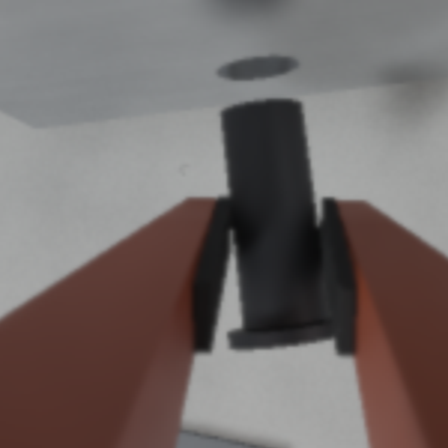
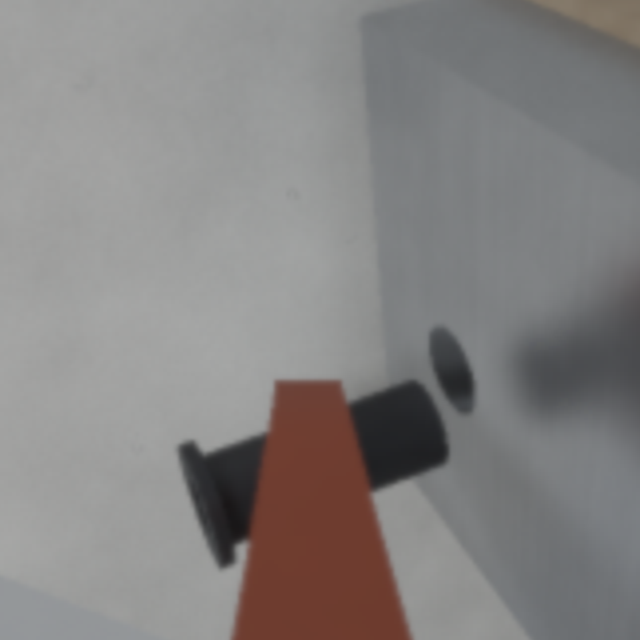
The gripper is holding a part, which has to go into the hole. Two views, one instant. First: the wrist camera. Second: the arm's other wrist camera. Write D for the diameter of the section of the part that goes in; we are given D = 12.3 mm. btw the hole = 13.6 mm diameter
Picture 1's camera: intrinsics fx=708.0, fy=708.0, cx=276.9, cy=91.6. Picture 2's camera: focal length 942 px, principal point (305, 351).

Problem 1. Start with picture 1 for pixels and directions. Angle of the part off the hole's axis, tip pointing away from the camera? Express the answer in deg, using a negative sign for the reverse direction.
0

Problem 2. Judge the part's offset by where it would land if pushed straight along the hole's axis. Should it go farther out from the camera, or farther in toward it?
Farther out from the camera, 8.2 mm.

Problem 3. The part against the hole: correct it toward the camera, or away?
away

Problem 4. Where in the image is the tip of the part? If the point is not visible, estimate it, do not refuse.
(261, 109)

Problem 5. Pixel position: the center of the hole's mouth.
(257, 68)

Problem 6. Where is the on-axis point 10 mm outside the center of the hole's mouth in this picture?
(265, 129)

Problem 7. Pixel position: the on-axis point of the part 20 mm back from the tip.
(277, 246)

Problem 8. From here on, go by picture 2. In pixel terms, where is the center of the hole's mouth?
(451, 370)

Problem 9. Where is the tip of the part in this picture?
(426, 422)

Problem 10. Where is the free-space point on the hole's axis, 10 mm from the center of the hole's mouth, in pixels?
(389, 392)

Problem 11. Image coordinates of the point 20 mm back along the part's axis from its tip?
(289, 473)

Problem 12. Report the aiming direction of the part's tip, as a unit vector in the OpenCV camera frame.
[0.92, -0.31, 0.24]

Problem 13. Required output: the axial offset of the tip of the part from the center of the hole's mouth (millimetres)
8.5

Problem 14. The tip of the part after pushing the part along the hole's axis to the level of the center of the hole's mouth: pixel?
(481, 402)

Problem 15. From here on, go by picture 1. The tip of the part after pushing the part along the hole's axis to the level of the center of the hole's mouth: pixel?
(254, 54)
